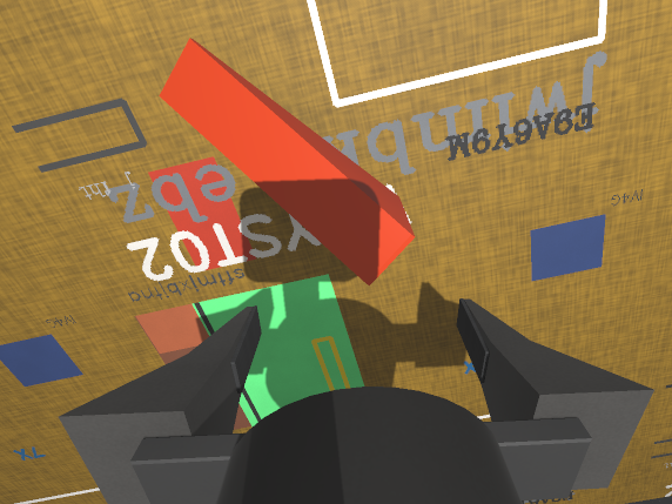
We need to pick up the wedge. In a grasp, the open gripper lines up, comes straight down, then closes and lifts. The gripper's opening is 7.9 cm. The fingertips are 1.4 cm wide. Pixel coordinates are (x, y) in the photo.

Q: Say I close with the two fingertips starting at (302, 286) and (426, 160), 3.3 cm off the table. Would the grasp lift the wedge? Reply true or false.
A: true
